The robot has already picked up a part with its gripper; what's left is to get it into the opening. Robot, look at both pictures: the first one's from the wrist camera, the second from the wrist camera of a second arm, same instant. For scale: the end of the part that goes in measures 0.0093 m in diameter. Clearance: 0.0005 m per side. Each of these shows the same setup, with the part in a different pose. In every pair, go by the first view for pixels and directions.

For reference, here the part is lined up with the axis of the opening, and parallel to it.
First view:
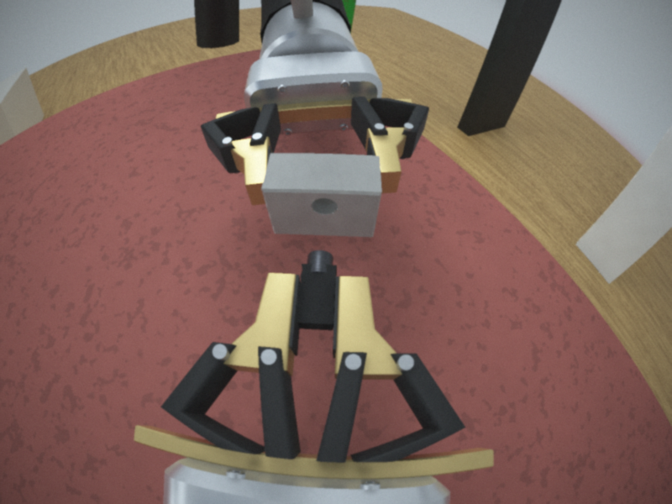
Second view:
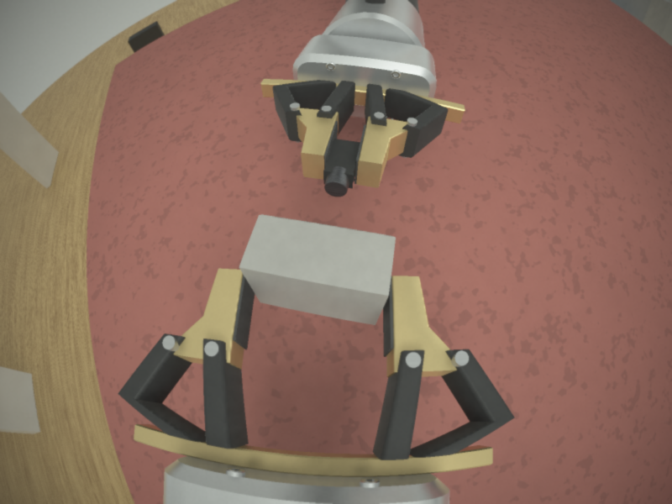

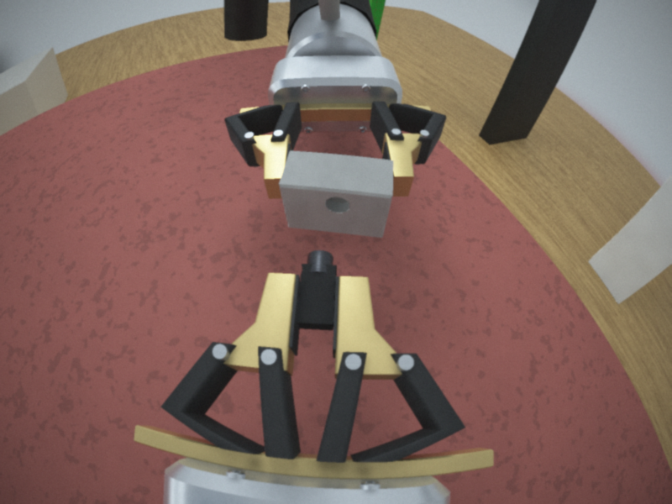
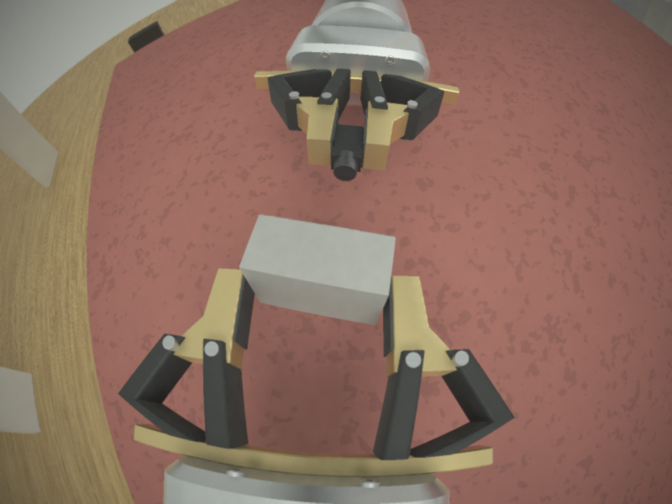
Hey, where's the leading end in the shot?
(320, 256)
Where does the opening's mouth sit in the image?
(337, 205)

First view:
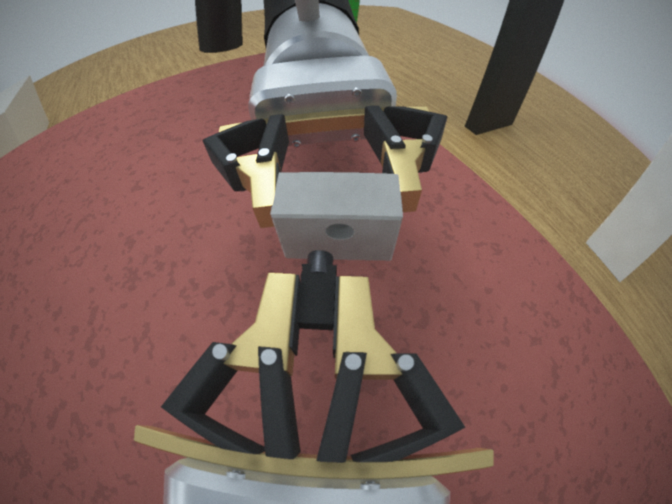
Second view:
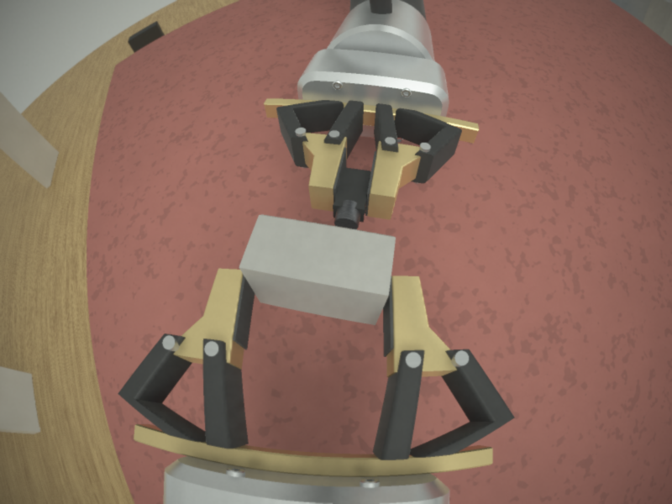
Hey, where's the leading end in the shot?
(320, 256)
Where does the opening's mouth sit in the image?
(339, 232)
